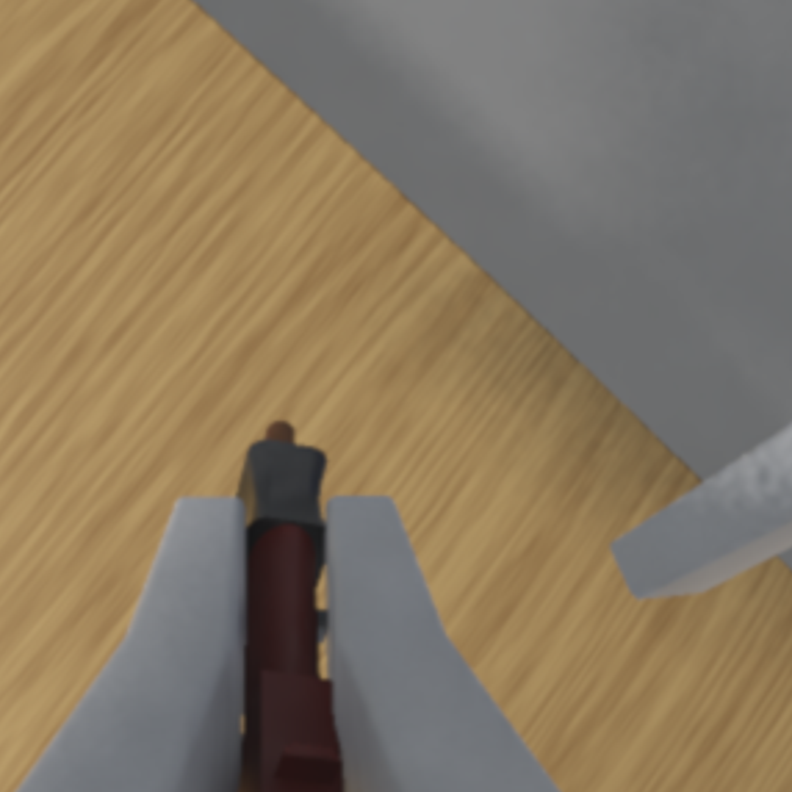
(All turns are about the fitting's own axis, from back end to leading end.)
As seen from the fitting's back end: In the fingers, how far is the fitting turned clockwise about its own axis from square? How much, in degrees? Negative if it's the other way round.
13
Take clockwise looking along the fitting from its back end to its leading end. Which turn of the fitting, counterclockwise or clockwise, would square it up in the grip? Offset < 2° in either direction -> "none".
Counterclockwise
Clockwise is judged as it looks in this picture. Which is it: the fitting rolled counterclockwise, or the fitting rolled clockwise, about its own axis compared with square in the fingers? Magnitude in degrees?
13° clockwise
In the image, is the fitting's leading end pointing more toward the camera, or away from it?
Away
